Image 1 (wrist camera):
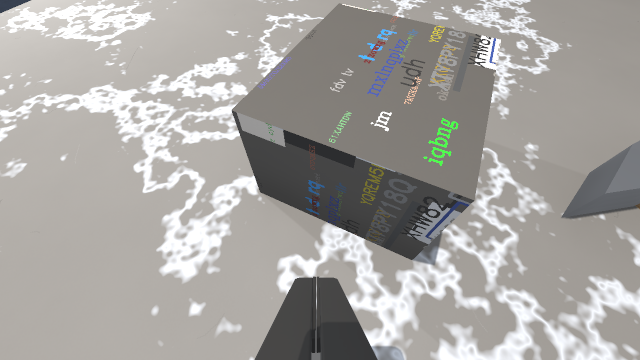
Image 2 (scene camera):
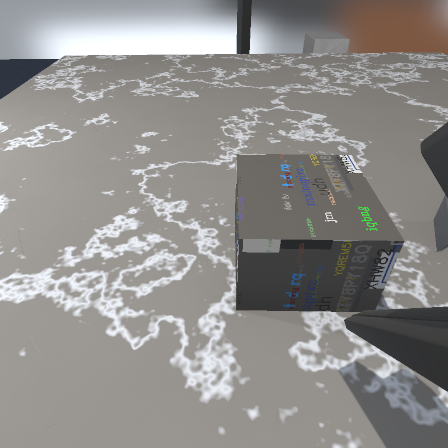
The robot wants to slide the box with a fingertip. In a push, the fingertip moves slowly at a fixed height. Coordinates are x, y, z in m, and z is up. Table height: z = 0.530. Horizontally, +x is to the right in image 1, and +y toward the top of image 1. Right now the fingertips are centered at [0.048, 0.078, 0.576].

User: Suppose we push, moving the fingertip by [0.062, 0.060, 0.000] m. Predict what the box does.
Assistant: It slides, and turns counterclockwise by about 25° (seen from above).

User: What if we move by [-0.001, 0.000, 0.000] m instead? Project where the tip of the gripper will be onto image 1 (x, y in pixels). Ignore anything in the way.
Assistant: [312, 282]

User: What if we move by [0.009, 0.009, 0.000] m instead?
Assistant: [342, 255]
